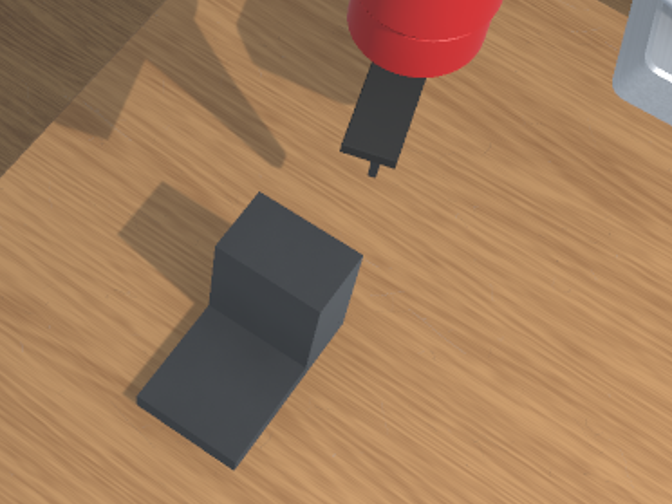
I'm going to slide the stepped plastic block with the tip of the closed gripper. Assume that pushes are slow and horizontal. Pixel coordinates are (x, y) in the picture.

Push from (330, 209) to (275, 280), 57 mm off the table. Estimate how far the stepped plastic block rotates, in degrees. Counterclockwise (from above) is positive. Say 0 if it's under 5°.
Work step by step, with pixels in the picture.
In the picture, it goes mostly down.
The center of mass is at (269, 307). Projected to the push's height, it's at (274, 282).
The push's line passes through the center of mass.
Pushing down, through the center of mass, slides it with almost no turn.
Answer: 0
